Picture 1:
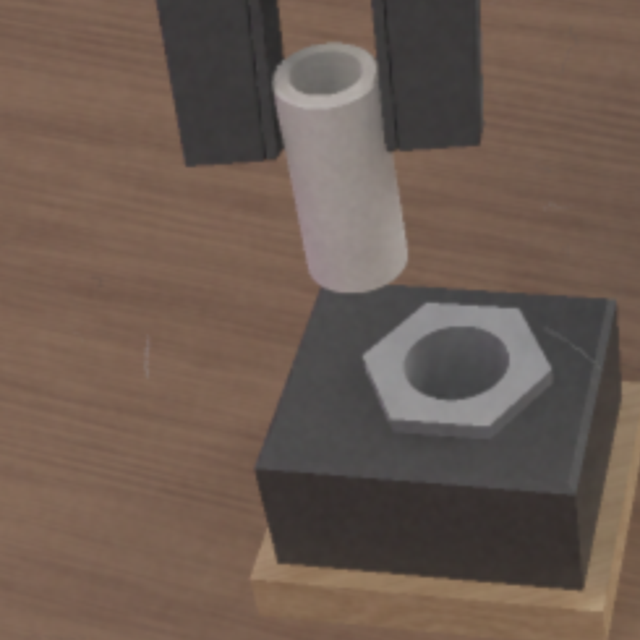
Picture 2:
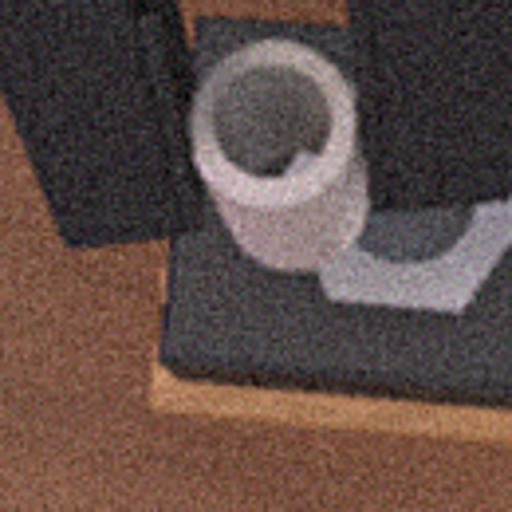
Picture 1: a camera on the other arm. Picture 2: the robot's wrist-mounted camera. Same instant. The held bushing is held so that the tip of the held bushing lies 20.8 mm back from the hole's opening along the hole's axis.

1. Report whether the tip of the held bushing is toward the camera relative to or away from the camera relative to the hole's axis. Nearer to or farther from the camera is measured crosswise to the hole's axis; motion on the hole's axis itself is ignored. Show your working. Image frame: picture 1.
Leading end at (357, 259), hole at (456, 362)
Gap along the axis ≈ 20.8 mm
Pushed straight in, it lands at (380, 390)
Its miss has a component of 15.6 px toward the camera
Scale that way ≈ 5.81 px/mm
Offset = 15.6 / 5.81 = 2.7 mm
=> Toward

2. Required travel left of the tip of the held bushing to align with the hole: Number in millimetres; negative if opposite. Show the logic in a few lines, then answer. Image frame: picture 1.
Leading end at (357, 259), hole at (456, 362)
Gap along the axis ≈ 20.8 mm
Pushed straight in, it lands at (380, 390)
Its miss has a component of 79.1 px left
Scale that way ≈ 8.36 px/mm
Offset = 79.1 / 8.36 = 9.5 mm
=> -9.5
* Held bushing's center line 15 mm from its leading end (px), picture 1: (339, 154)
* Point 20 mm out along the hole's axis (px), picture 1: (439, 236)
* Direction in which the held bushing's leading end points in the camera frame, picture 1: [0.07, 0.72, 0.69]
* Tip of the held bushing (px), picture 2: (296, 200)
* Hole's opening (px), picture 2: (406, 194)
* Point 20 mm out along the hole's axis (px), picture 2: (405, 143)
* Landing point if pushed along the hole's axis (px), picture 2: (309, 246)

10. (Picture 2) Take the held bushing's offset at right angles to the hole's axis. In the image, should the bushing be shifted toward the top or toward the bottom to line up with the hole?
Toward the top

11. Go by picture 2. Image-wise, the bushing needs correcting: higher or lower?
Higher

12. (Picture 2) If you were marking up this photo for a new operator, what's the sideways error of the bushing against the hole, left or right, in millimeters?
Left, 8.6 mm

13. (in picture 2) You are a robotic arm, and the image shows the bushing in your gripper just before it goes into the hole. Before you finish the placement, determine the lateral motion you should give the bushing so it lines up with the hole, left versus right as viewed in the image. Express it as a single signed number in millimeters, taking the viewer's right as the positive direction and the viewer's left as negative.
+8.6 mm
